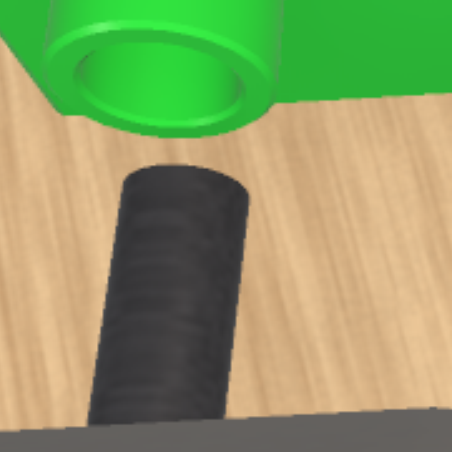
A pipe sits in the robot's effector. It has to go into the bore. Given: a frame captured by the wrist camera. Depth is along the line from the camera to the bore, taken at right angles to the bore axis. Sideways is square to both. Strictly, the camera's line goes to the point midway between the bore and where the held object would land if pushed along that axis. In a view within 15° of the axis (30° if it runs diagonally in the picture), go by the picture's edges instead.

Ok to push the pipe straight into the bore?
No. Shift the pipe 2.3 mm to the left and 6.6 mm nearer to the camera. Then guide it straight in.
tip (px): [186, 192]
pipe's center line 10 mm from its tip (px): [169, 325]
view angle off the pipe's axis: 62.6°
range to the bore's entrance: 13.5 cm
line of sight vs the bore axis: 58.6°
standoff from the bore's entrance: 4.3 mm
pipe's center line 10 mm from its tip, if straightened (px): [173, 324]
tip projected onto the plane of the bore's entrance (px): [192, 139]
